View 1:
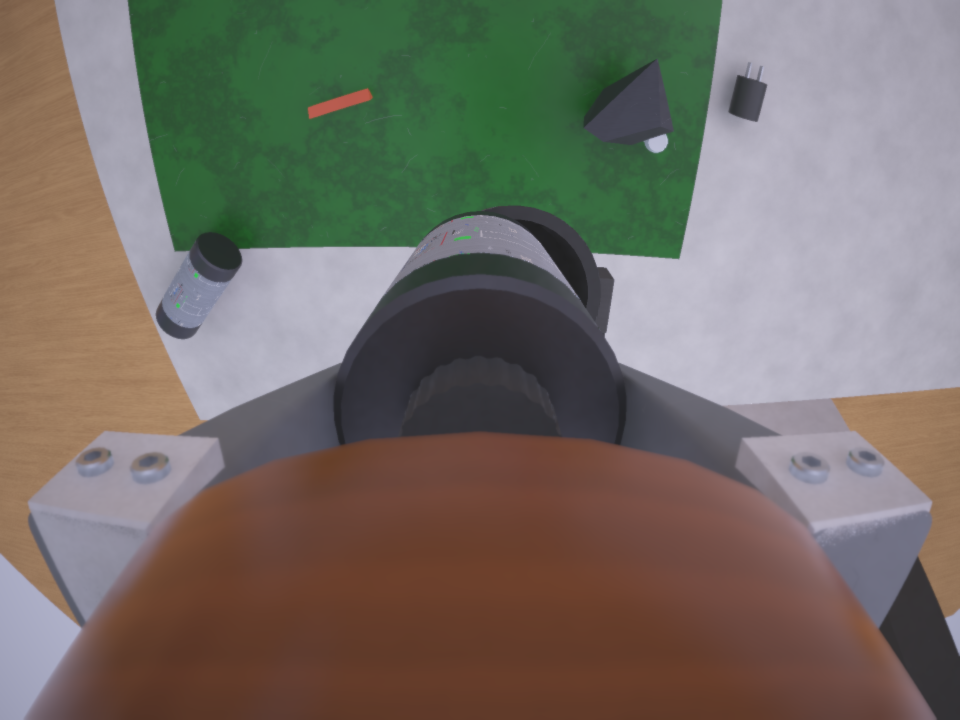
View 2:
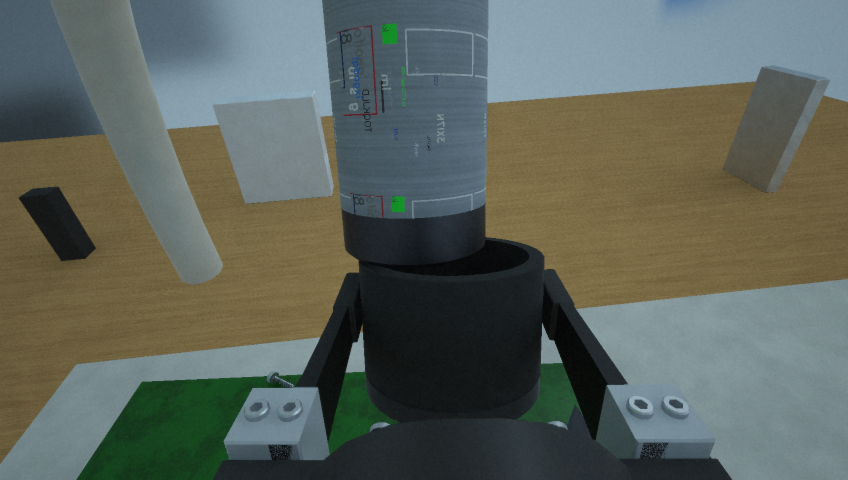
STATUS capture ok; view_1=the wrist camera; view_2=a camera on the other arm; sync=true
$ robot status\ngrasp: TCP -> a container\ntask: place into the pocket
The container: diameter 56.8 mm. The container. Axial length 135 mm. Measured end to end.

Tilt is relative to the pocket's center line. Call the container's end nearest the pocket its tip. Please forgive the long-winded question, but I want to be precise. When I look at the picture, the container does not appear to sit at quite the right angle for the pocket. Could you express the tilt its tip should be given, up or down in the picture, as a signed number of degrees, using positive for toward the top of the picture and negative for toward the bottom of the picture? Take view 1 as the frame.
-5°
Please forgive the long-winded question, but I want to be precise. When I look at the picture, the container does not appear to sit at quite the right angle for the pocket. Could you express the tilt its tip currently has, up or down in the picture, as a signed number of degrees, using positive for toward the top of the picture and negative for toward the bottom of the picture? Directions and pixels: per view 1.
+5°
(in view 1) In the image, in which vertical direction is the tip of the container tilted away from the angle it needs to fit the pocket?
Up
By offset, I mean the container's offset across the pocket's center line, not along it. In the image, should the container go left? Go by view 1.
No
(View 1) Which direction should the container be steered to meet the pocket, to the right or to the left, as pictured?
It should be steered to the right.
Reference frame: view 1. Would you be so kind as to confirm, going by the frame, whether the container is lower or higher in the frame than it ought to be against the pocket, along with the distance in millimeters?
Higher, 5.8 mm
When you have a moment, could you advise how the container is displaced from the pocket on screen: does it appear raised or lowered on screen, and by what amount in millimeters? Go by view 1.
Raised, 5.8 mm
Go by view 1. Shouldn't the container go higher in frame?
No
